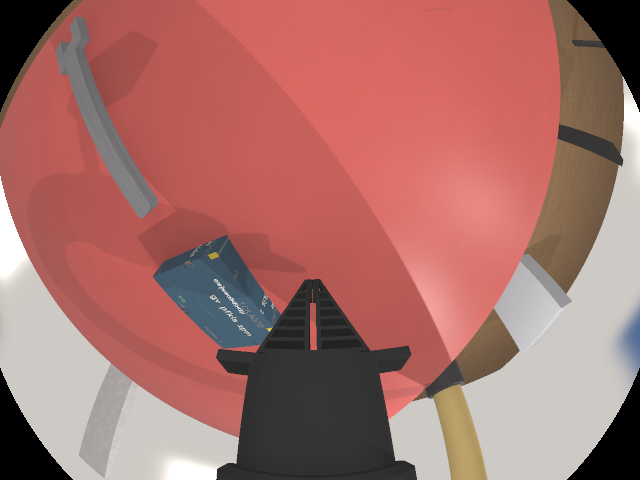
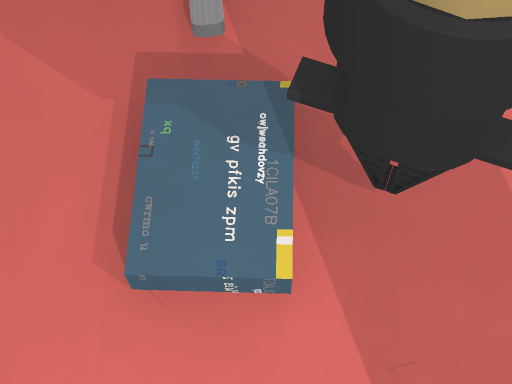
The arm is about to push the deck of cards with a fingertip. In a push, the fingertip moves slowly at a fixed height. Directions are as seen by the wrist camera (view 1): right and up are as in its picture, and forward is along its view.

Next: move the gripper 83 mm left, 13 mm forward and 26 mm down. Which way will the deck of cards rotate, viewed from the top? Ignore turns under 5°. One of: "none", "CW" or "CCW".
none
